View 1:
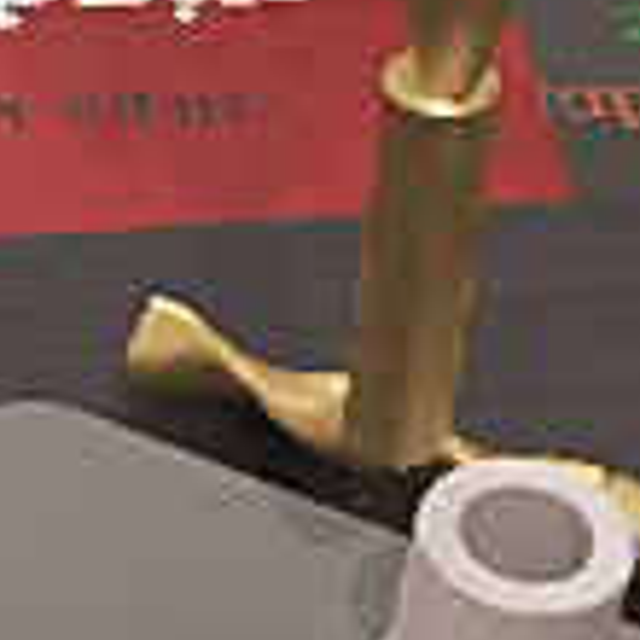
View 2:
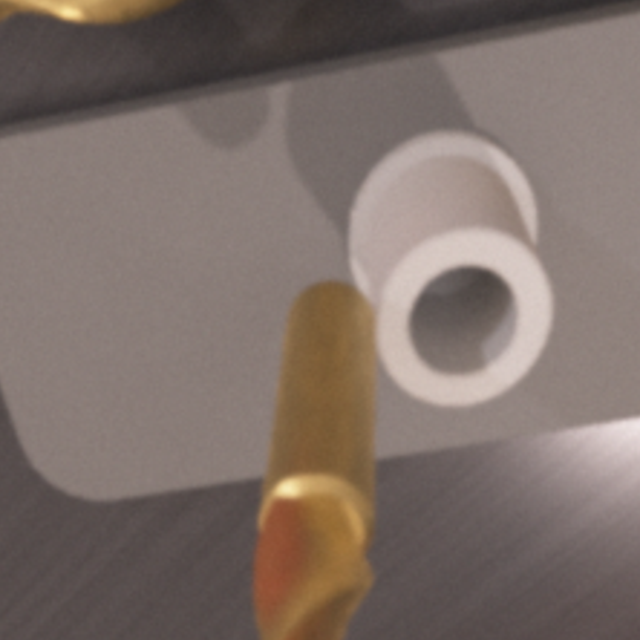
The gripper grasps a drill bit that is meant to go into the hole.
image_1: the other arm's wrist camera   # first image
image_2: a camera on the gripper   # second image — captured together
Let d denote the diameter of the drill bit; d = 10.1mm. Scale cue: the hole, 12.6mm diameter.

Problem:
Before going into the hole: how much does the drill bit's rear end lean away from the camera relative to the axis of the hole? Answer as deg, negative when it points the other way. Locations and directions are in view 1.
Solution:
+1
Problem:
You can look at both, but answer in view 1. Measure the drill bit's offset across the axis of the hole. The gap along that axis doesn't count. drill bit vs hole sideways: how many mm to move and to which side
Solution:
13.9 mm, right
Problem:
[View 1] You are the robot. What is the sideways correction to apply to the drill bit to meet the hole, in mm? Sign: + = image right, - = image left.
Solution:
+13.9 mm
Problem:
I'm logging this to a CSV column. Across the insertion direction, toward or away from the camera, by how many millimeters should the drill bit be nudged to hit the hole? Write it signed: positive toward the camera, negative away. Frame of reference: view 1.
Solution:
6.4
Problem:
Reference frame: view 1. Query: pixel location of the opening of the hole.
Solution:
[526, 531]
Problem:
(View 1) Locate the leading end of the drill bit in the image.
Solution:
[394, 438]
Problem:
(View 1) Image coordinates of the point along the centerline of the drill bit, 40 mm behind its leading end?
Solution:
[439, 101]
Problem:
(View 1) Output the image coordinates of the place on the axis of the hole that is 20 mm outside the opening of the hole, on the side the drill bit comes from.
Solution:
[566, 377]
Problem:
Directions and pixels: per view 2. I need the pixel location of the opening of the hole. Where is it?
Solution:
[463, 323]
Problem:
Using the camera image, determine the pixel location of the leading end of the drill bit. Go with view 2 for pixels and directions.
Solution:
[331, 322]
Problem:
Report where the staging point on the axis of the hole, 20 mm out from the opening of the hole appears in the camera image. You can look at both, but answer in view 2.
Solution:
[484, 406]
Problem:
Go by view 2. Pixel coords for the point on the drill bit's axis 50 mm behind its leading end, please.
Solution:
[313, 579]
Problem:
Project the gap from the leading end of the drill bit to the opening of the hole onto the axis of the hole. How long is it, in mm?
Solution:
1.9 mm
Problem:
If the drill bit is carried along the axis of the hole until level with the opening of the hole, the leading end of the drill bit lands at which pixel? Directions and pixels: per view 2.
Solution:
[330, 315]
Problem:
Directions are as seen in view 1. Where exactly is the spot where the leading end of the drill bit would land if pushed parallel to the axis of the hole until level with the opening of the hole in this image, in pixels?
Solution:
[391, 452]
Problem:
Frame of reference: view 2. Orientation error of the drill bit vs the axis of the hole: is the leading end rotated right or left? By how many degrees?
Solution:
right, 3°
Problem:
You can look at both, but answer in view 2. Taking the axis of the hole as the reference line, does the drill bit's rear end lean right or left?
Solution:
left
